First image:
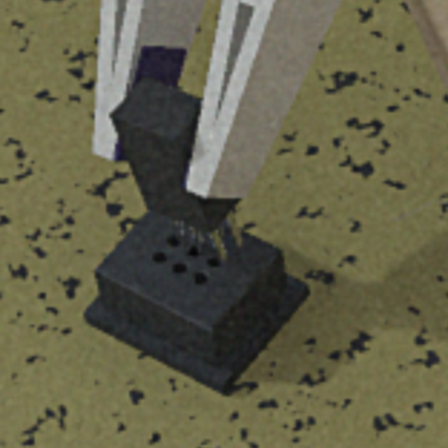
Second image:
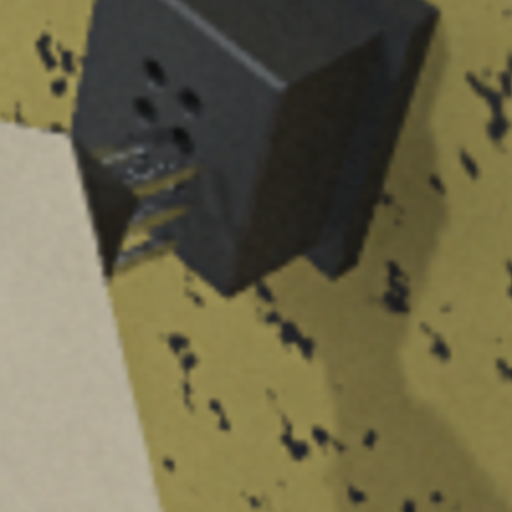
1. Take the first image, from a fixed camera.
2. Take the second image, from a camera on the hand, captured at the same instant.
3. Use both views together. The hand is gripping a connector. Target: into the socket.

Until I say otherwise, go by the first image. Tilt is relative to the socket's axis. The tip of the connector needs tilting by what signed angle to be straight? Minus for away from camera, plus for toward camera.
-6°
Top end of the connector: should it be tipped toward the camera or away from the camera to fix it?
toward
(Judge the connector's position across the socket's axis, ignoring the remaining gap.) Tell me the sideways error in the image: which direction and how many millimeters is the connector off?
Right, 4 mm
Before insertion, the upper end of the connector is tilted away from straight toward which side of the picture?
Left
